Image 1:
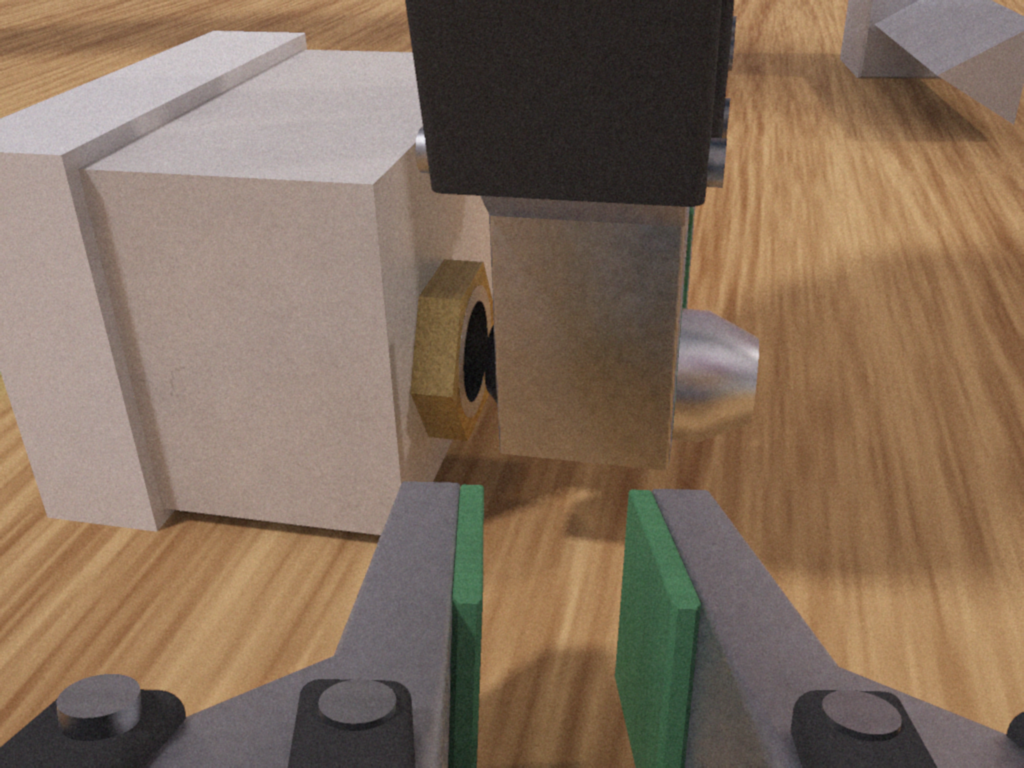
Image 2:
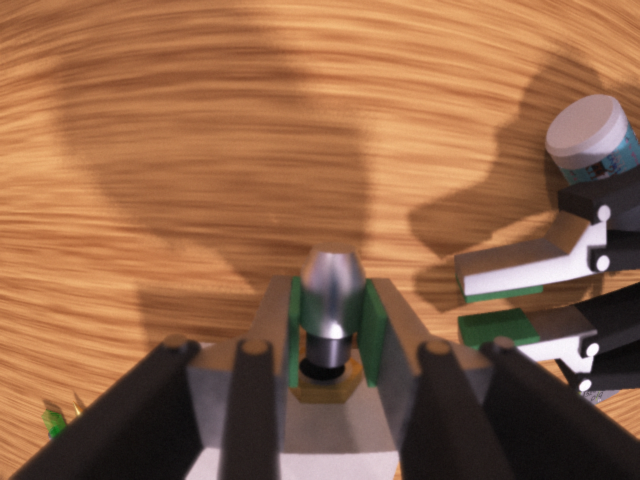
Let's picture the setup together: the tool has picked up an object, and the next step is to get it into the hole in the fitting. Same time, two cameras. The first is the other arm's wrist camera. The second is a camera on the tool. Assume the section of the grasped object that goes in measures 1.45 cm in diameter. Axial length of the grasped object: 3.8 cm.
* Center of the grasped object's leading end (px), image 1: [492, 358]
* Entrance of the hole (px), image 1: [475, 351]
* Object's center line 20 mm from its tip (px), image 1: [628, 370]
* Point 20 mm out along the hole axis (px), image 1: [609, 362]
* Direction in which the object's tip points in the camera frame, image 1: [-0.98, -0.09, 0.19]
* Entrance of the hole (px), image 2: [322, 366]
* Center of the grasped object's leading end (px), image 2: [327, 359]
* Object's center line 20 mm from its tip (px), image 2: [331, 304]
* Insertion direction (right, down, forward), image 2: [-0.04, 0.96, 0.26]
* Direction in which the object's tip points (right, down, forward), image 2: [-0.04, 0.96, 0.26]
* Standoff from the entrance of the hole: 3 mm
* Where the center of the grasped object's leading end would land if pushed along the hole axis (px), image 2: [327, 366]
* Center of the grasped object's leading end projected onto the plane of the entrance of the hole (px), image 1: [473, 356]

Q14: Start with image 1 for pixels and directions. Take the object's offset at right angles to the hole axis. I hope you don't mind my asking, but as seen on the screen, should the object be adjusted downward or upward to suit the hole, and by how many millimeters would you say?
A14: Upward, 1 mm

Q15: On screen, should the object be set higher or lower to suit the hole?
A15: higher

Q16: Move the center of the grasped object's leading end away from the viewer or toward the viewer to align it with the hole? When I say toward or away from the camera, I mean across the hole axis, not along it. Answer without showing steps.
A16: Away

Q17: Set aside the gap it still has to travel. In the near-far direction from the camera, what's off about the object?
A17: It's too near the camera.
